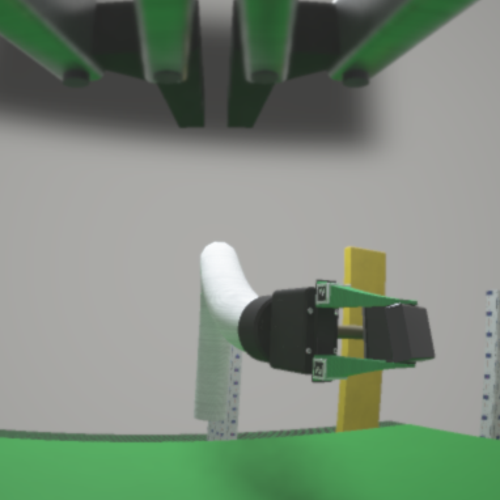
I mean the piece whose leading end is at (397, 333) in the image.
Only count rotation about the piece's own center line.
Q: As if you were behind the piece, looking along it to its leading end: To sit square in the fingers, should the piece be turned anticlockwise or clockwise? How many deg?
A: 15 deg anticlockwise

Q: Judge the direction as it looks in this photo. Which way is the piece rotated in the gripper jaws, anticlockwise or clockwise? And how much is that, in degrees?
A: 15 deg anticlockwise

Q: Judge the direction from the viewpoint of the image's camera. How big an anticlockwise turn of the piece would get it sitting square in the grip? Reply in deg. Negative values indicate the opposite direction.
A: -15

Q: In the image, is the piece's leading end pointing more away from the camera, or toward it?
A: Toward
